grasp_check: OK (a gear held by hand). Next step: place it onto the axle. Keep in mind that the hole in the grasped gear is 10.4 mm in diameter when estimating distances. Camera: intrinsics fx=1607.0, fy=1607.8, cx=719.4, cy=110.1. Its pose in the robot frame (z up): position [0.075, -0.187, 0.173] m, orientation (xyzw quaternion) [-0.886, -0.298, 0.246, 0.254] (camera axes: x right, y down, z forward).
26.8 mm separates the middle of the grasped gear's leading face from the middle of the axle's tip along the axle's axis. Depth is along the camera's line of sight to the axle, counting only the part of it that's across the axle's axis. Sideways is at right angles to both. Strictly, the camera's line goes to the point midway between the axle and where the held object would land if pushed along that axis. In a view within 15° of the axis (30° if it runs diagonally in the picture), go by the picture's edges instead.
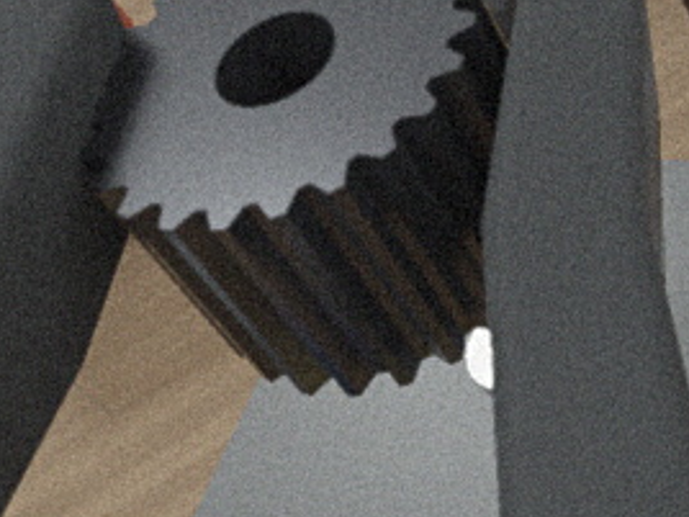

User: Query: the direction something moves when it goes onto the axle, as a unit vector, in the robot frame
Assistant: [0.00, 0.00, -1.00]
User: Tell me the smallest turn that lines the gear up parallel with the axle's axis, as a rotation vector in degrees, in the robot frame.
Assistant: [4, 1, 0]
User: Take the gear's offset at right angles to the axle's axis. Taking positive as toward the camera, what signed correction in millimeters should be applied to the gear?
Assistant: -2.7 mm
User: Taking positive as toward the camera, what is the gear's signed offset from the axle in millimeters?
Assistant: +2.7 mm
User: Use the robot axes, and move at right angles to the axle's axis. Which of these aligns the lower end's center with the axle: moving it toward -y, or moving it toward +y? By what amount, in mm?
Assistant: +y, 2.5 mm
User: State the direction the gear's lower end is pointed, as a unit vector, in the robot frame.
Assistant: [0.02, -0.06, -1.00]
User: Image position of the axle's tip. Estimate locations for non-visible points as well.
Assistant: [511, 345]
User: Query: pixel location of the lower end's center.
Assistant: [394, 233]
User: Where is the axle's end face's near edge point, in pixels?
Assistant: [535, 375]
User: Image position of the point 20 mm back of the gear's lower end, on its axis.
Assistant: [294, 87]
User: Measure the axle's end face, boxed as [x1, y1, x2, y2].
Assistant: [467, 304, 556, 388]
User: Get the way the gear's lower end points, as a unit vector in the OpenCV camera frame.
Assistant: [0.26, 0.65, 0.72]
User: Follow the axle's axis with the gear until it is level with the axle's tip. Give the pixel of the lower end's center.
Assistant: [508, 375]
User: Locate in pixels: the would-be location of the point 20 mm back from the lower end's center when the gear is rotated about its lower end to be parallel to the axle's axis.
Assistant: [285, 99]
